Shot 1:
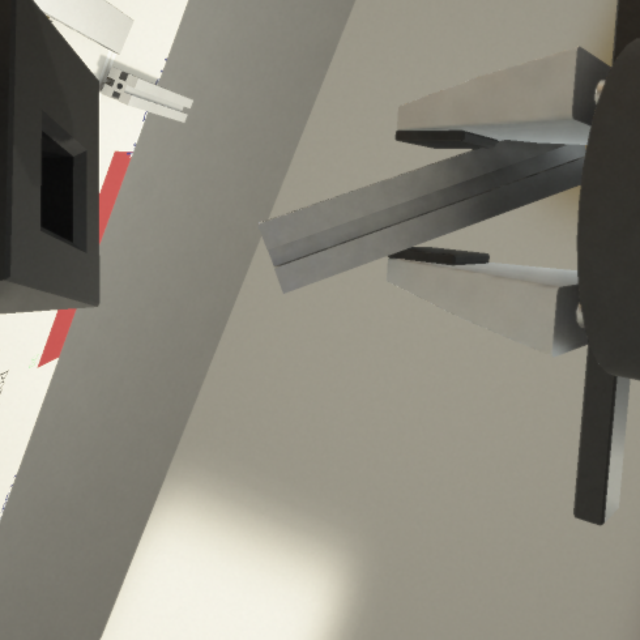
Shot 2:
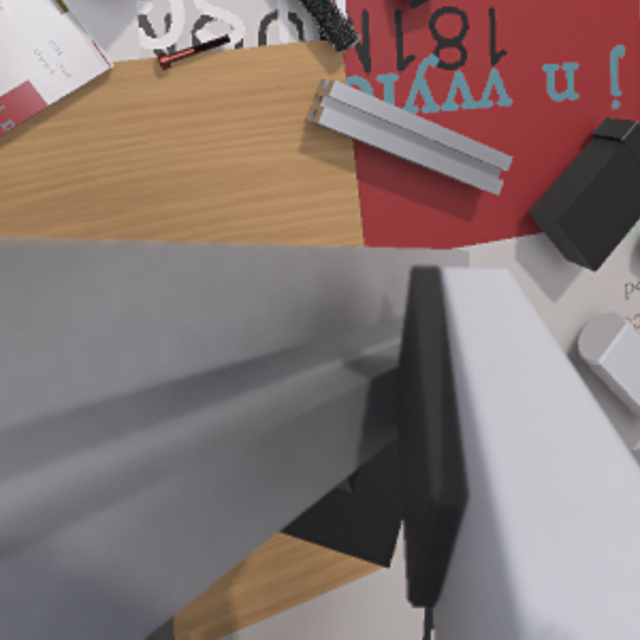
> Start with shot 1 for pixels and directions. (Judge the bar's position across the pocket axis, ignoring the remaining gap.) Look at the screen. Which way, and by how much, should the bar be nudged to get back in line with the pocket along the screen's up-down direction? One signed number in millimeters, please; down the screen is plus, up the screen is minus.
-16 mm

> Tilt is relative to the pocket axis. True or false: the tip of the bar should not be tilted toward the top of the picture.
False

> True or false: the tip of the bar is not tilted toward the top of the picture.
True

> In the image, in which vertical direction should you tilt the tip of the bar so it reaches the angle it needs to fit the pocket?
Up

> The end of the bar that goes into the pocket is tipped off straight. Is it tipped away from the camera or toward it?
toward

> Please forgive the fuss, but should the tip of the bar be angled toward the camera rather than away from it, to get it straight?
No

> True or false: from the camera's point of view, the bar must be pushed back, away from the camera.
False

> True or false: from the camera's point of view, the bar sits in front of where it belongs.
False

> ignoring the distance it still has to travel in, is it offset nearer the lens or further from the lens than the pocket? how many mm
further from the lens, 23 mm
